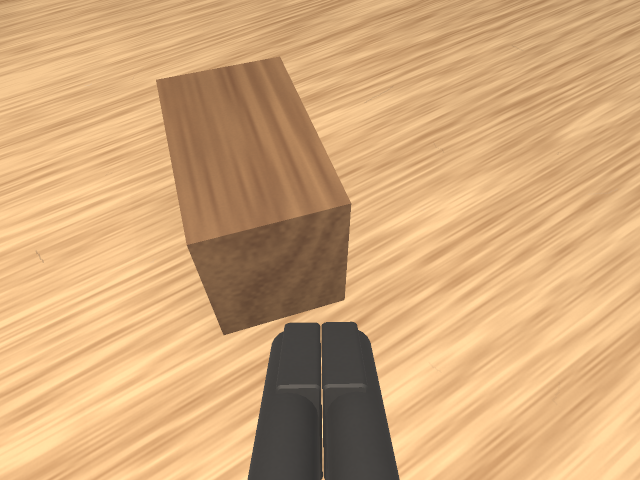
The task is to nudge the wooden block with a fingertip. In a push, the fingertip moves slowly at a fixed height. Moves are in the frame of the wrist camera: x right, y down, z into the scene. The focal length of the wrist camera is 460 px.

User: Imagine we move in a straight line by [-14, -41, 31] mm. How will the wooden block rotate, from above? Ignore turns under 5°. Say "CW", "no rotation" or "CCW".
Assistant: no rotation

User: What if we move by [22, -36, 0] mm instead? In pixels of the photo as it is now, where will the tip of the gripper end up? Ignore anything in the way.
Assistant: [406, 225]

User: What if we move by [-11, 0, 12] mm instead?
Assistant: [283, 352]

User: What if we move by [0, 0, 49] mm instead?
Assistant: [321, 328]

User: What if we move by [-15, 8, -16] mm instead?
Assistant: [256, 417]

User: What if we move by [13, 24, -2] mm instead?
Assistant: [372, 457]

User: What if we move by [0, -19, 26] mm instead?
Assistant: [321, 283]
